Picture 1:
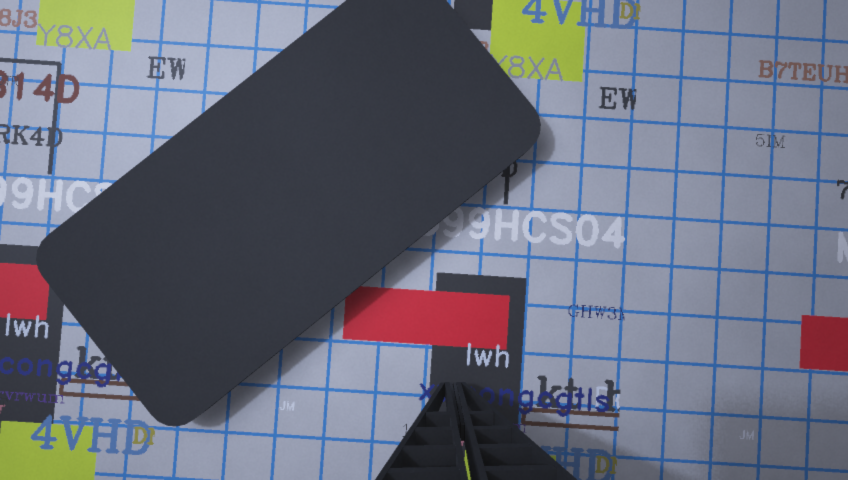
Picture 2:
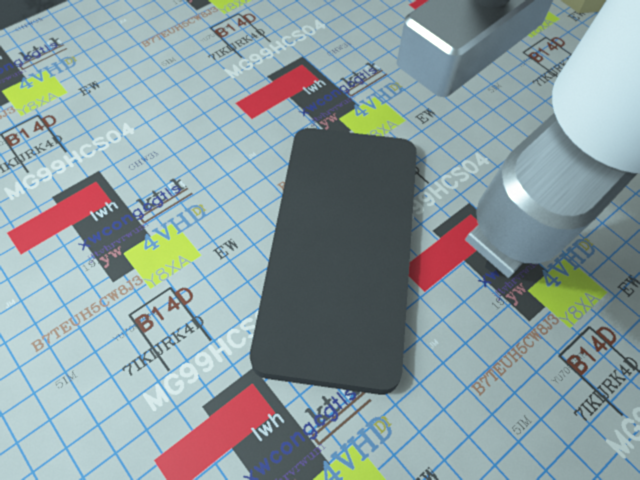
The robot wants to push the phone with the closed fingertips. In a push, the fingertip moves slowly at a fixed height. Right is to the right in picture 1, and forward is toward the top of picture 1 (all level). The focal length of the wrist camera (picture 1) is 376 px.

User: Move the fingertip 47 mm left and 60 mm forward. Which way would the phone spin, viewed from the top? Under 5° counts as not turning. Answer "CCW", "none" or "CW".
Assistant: none

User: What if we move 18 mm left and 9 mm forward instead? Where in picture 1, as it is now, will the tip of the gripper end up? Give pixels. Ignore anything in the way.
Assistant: (402, 364)
